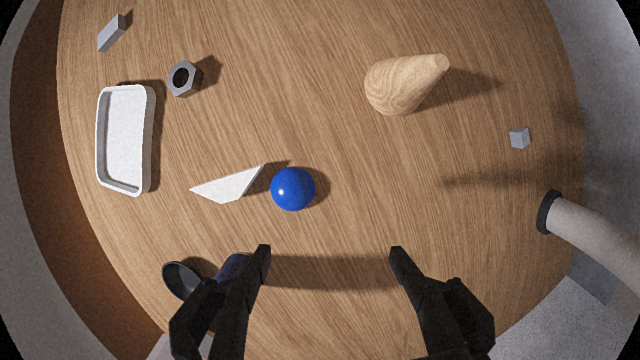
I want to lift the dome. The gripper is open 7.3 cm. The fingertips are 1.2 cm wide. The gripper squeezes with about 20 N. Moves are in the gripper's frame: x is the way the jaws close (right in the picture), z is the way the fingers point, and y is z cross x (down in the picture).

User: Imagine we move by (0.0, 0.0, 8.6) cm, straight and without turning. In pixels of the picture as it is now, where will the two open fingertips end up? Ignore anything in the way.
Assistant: (288, 205) and (363, 207)

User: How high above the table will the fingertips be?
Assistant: 3.2 cm

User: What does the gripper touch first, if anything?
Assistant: Nothing

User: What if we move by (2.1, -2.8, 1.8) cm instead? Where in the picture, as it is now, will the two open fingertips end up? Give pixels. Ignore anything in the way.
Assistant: (308, 200) and (416, 202)

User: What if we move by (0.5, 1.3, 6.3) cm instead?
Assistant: (291, 228) and (372, 229)

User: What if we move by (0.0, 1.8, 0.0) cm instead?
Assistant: (273, 276) and (385, 276)
